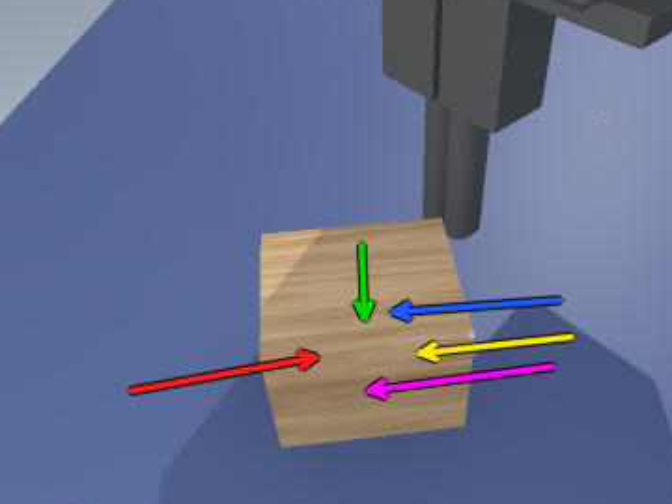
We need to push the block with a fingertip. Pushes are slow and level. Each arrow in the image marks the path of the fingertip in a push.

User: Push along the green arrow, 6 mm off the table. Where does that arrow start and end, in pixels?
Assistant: From (361, 245) to (364, 317)

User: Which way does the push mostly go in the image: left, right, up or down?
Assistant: down

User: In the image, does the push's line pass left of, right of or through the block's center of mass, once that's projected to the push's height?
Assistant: Through it

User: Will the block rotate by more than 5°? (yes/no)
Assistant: no
